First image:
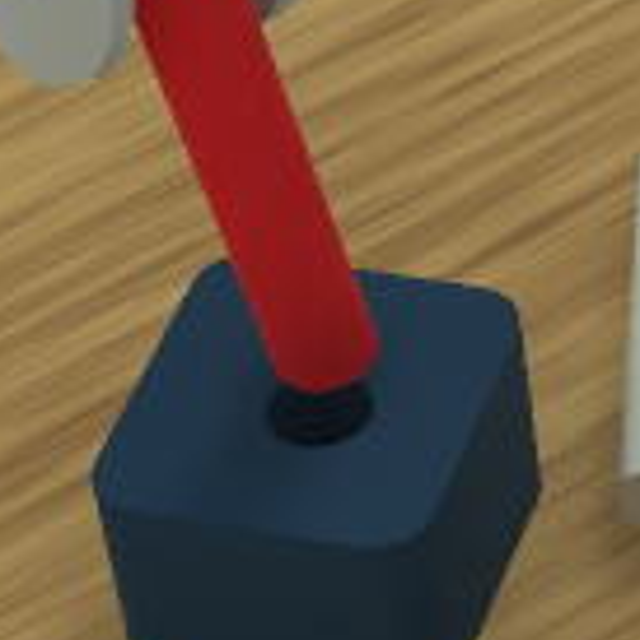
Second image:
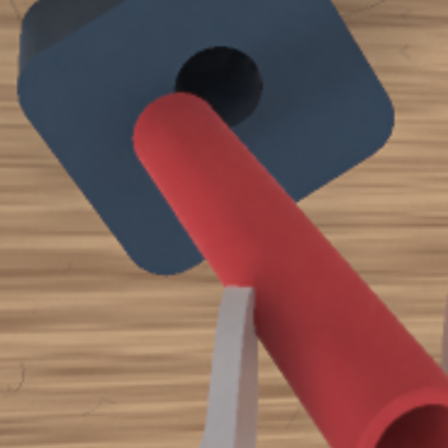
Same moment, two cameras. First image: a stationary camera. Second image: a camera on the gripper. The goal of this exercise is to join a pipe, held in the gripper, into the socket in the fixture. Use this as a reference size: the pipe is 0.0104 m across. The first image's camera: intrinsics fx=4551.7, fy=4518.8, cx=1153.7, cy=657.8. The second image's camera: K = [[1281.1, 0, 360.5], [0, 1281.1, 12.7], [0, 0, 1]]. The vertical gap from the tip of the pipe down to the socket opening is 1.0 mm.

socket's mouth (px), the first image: (319, 410)
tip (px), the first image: (325, 350)
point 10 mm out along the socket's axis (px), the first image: (306, 334)
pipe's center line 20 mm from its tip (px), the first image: (273, 216)
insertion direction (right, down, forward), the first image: [-0.01, 0.69, 0.73]
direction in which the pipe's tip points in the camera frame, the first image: [0.10, 0.58, 0.81]
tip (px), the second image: (176, 134)
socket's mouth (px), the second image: (218, 88)
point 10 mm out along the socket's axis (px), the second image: (230, 118)
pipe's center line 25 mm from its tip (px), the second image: (240, 218)
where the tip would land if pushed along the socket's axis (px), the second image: (175, 130)
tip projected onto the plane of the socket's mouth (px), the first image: (327, 358)
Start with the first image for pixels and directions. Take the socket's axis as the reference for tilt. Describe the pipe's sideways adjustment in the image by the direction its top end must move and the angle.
Right, 8°
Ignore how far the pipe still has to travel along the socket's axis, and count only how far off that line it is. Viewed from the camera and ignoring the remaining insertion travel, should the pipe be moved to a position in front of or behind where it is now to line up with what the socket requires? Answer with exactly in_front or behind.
in_front
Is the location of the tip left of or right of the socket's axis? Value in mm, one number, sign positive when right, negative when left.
+2
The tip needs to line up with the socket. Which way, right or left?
left
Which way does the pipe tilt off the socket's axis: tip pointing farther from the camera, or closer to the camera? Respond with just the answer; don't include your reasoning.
farther
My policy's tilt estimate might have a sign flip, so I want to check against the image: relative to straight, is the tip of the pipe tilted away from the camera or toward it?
The tip is tilted away from the camera.
